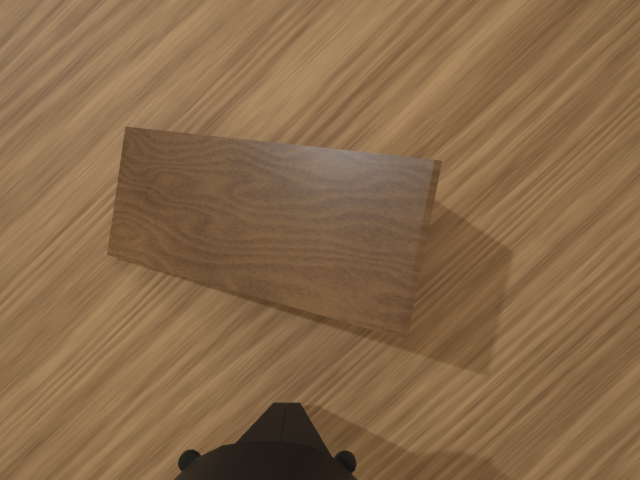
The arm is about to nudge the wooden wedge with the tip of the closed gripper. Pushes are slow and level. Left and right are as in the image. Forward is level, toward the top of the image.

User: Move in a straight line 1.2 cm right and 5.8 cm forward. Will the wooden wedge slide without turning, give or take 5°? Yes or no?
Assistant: No

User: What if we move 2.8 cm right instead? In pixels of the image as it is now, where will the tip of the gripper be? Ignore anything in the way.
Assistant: (360, 409)

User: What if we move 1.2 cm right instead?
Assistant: (319, 409)
